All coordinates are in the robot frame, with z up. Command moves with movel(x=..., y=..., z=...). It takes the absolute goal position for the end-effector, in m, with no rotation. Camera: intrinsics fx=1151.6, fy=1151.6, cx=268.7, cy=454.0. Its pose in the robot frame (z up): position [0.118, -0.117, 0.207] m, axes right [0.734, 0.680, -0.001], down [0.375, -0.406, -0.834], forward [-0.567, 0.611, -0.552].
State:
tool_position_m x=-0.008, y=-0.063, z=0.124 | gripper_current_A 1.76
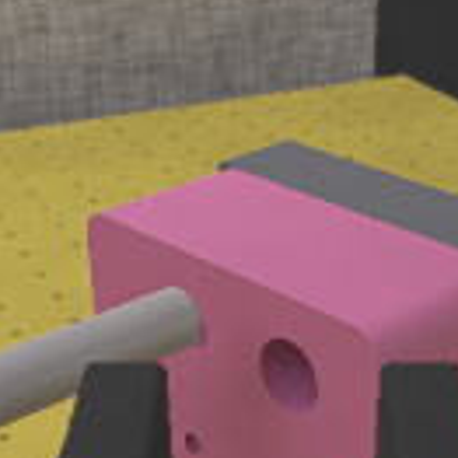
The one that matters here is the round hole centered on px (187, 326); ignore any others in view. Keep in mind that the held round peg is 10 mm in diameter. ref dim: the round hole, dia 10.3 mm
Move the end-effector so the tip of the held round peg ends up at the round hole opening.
movel(x=-0.030, y=-0.043, z=0.107)

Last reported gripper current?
1.76 A

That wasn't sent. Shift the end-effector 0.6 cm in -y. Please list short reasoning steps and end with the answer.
Now at x=-0.008, y=-0.063, z=0.124
Move by x=0.000, y=-0.006, z=0.000
x: -0.008 + 0.000 = -0.008
y: -0.063 - 0.006 = -0.069
z: 0.124 + 0.000 = 0.124
Answer: movel(x=-0.008, y=-0.069, z=0.124)
